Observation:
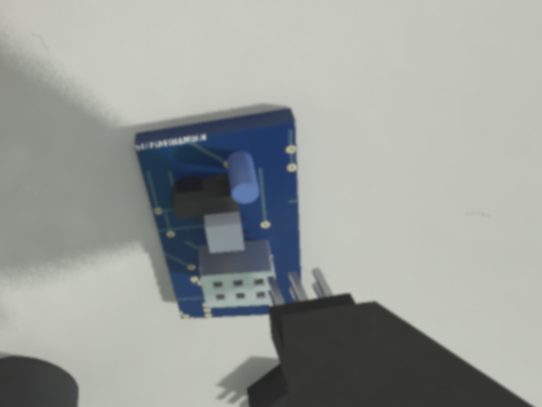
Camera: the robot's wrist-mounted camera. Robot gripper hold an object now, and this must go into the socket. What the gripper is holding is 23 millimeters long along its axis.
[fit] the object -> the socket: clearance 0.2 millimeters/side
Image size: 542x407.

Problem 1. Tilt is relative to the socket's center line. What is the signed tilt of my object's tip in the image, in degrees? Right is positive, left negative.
-8.4°
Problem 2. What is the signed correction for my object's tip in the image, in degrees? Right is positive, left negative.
8.4°
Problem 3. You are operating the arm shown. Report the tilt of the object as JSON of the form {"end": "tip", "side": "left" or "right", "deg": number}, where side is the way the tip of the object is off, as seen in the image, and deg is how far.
{"end": "tip", "side": "left", "deg": 8.4}
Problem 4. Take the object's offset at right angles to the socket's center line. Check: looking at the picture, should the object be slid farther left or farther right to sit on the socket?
Farther left
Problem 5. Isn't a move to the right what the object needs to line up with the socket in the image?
No
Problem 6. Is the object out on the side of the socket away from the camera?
No
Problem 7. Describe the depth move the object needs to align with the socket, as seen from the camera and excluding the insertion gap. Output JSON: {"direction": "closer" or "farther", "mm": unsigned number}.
{"direction": "farther", "mm": 5.0}
